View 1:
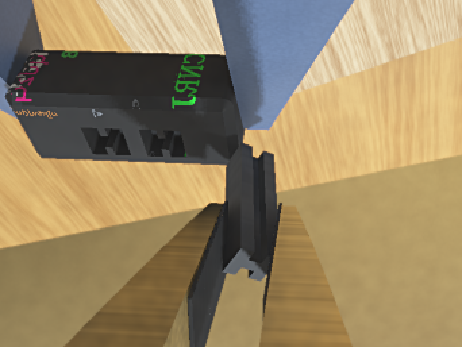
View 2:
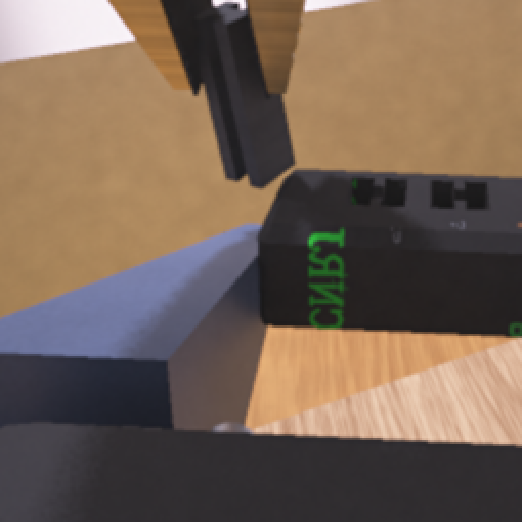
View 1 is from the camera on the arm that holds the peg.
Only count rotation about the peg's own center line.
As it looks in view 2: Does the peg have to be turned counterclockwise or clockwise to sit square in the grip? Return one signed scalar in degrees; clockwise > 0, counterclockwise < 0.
-30
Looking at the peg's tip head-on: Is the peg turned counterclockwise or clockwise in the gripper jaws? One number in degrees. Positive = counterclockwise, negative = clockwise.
30
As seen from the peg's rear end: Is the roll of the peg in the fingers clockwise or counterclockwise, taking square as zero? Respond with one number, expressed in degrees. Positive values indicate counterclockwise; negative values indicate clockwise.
-30
